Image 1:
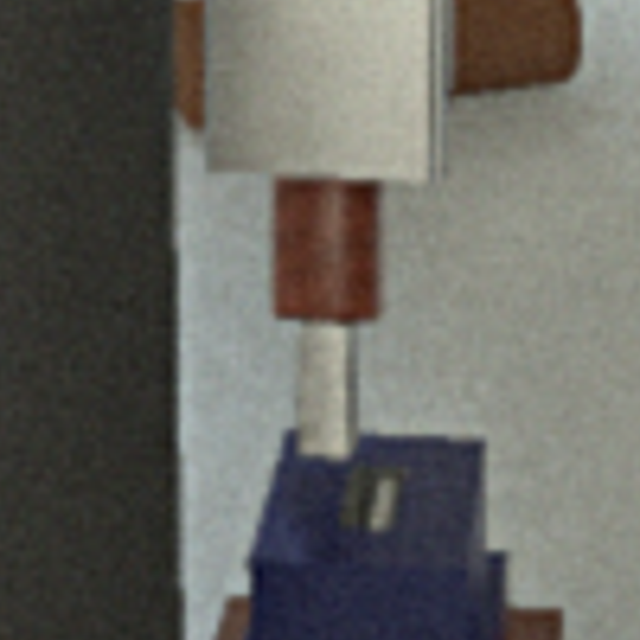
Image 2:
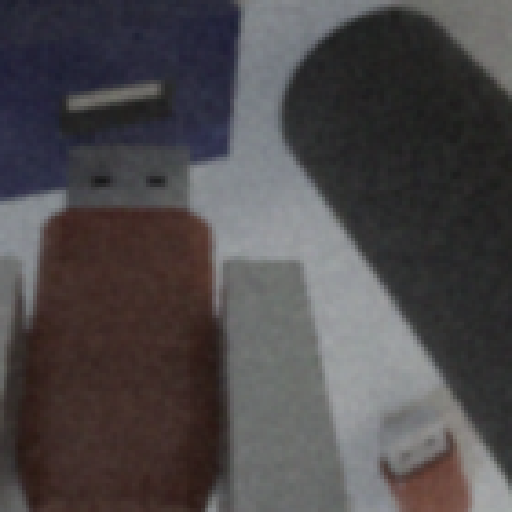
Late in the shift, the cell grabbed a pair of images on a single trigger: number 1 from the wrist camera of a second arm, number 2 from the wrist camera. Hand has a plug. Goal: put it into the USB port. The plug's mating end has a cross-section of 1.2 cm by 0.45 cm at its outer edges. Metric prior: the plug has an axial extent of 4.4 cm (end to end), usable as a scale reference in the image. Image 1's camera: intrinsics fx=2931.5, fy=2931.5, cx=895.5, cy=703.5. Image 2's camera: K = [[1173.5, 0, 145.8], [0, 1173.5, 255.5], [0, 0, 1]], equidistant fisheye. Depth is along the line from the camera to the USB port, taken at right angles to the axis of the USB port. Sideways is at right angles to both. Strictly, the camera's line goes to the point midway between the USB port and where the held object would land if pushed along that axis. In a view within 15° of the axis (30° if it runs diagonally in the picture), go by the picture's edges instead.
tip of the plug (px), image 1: (327, 452)
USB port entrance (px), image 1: (372, 496)
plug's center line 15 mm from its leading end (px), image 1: (330, 283)
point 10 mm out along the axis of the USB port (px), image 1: (370, 396)
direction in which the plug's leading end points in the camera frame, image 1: [-0.05, 0.98, 0.18]
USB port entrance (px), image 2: (116, 107)
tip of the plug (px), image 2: (130, 162)
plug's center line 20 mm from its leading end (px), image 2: (124, 302)
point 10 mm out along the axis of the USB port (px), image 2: (150, 165)
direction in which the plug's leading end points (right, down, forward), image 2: [0.02, -0.68, 0.74]
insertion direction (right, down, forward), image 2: [-0.33, -0.64, 0.69]
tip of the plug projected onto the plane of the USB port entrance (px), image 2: (116, 138)
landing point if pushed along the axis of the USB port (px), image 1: (328, 494)
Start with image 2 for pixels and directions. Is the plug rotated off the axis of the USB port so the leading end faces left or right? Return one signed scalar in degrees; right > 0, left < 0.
+19
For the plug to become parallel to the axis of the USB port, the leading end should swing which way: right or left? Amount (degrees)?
19° left
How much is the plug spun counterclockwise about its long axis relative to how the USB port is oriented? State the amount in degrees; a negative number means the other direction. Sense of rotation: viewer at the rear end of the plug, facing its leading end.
+2
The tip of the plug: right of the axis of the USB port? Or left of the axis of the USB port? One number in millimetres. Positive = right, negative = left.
-1.6
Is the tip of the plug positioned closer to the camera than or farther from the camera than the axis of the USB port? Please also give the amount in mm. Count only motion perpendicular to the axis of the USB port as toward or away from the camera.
3.6 mm farther
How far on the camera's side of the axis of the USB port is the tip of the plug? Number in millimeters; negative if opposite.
-3.6
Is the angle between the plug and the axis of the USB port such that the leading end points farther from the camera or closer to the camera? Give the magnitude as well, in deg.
8° farther
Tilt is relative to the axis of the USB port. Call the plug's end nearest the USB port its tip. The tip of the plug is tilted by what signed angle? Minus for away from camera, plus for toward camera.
-8°
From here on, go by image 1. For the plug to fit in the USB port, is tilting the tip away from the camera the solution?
Yes
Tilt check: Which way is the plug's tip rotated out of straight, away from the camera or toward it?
The tip is rotated 20° toward the camera.
